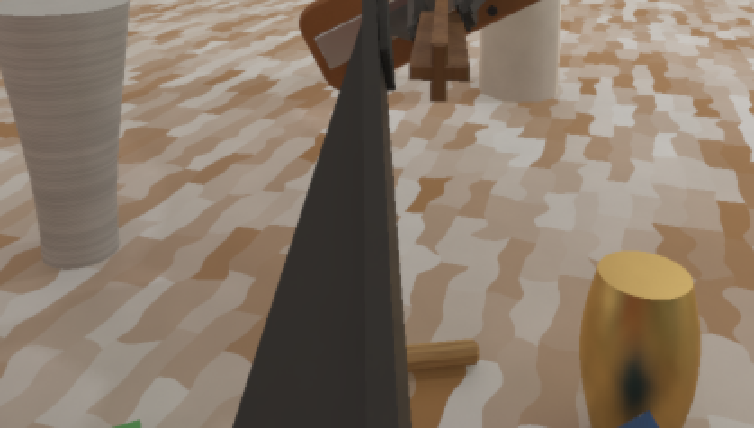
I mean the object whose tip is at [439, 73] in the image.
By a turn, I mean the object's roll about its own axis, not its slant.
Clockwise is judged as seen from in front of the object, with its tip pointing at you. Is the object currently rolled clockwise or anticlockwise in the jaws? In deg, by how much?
Clockwise, 27°
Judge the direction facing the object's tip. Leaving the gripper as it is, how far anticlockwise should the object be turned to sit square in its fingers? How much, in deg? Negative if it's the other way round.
27
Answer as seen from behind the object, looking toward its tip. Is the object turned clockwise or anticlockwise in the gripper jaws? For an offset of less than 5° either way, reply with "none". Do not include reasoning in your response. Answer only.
Anticlockwise
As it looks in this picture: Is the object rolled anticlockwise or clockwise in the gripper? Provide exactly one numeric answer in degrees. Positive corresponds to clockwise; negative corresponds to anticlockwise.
27
